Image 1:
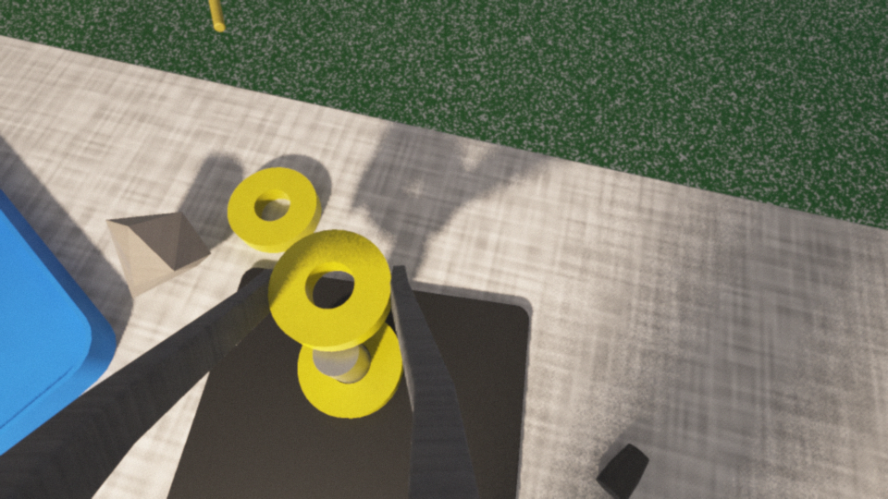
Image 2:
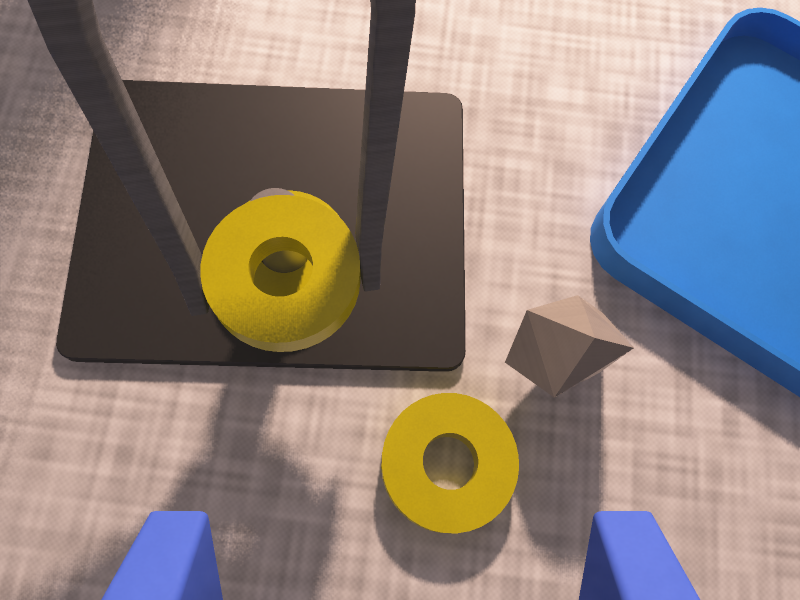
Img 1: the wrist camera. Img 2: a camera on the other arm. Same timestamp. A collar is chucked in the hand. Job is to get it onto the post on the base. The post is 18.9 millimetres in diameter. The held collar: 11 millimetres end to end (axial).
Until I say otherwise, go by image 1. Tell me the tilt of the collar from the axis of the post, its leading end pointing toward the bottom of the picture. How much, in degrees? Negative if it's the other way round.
0
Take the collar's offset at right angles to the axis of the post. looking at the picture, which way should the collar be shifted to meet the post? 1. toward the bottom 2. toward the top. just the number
1
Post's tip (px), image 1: (335,352)
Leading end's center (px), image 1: (336,292)
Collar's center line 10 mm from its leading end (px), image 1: (330,285)
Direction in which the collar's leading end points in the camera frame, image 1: [-0.01, 0.38, 0.93]
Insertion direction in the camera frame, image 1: [-0.01, 0.38, 0.93]
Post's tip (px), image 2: (274,213)
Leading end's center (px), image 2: (284,278)
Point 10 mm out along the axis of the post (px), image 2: (270,199)
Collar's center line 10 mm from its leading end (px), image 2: (281,267)
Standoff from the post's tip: 1.7 mm
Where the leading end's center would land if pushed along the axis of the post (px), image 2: (285,280)
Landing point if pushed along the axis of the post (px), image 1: (336,293)
